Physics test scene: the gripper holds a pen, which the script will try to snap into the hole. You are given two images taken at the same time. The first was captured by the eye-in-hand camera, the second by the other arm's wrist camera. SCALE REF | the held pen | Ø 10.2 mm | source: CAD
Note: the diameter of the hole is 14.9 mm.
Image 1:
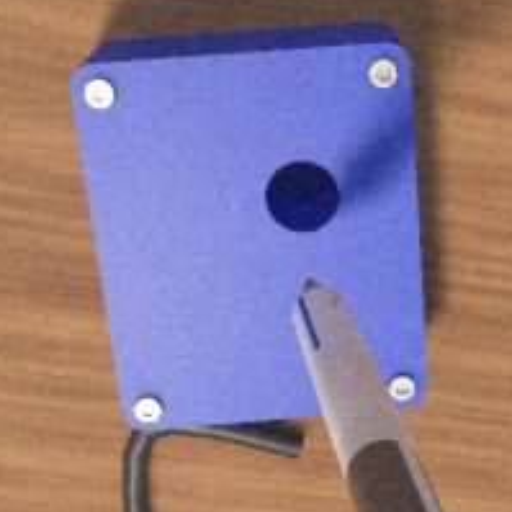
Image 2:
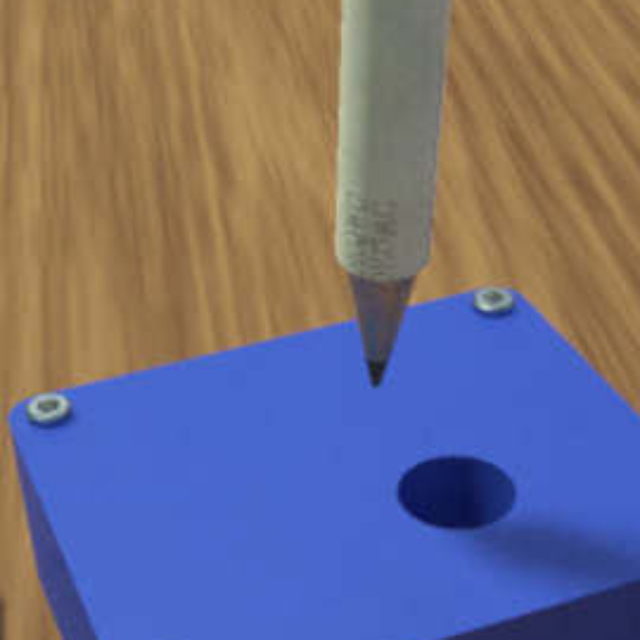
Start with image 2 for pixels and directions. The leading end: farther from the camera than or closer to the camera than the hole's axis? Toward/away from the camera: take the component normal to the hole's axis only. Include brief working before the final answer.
Image 2: leading end at (375, 384), hole at (456, 491)
Image 1: leading end at (308, 280), hole at (302, 197)
Let g be the gap along the axis, d the offset away from image 2's camera, and s the offset to the right in image 2
s ≈ -9.9 mm
In image 2 it looks 12.0 mm out along the axis: 0.78 g + 0.63 d + 0.02 s = 12.0
In image 1 it looks 0.3 mm across the axis (right is positive): -0.92 d + 0.39 s = 0.3
Solving: g = 19.3 mm, d = -4.5 mm
Final answer: Closer
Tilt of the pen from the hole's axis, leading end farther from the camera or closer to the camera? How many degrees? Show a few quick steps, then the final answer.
Leading end at (375, 384)
30 mm back along its center line: (388, 157)
If it were straight, that would be at (375, 143)
The difference has a component of 13.0 px closer to the camera
At about 4.48 px/mm, that's 13.0 / 4.48 = 2.9 mm
Its tail end leans asin(2.9 / 30) = 6° that way, so its leading end points farther from the camera
Final answer: 6° farther
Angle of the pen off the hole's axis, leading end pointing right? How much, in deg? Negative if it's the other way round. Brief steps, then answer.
Leading end at (375, 384)
30 mm back along its center line: (388, 157)
If it were straight, that would be at (375, 143)
The difference has a component of 13.7 px right
At about 9.83 px/mm, that's 13.7 / 9.83 = 1.4 mm
Its tail end leans asin(1.4 / 30) = 3° that way, so its leading end points left
Final answer: -3
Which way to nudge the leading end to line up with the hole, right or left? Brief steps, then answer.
Leading end at (375, 384), hole at (456, 491)
Gap along the axis ≈ 19.2 mm
Pushed straight in, it lands at (376, 513)
Its miss has a component of 80.0 px left
Scale that way ≈ 8.09 px/mm
Offset = 80.0 / 8.09 = 9.9 mm
Final answer: Right
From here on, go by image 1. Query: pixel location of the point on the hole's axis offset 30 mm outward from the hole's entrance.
(304, 243)
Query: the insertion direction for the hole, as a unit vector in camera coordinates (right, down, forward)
[-0.08, -0.40, 0.91]
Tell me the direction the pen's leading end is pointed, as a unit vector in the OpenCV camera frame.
[-0.19, -0.39, 0.90]
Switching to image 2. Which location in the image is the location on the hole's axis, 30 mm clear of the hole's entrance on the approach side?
(465, 283)
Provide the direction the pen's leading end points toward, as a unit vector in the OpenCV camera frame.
[0.00, 0.70, 0.71]
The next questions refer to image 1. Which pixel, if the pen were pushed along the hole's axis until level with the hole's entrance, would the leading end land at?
(306, 249)
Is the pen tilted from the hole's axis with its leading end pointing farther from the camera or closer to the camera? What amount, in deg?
0°
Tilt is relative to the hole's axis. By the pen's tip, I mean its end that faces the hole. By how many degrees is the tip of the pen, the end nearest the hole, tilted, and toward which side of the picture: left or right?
6° to the left
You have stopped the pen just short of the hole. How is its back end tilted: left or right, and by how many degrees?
Right, 6°
